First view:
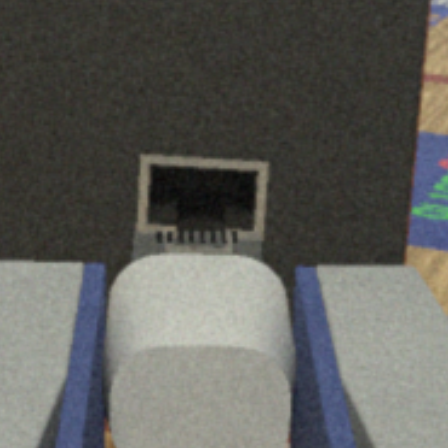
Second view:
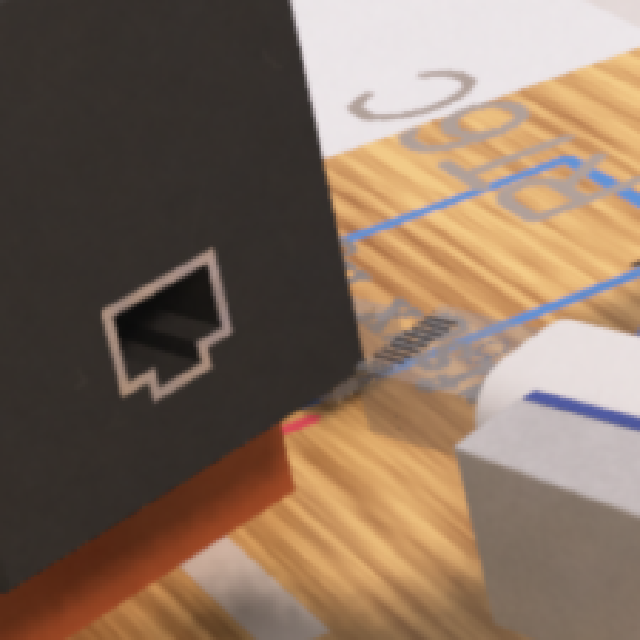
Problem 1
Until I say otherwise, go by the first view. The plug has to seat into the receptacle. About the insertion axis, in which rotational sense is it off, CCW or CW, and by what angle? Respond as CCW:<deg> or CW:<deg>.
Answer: CCW:2
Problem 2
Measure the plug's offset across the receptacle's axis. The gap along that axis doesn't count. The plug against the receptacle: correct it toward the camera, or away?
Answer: away
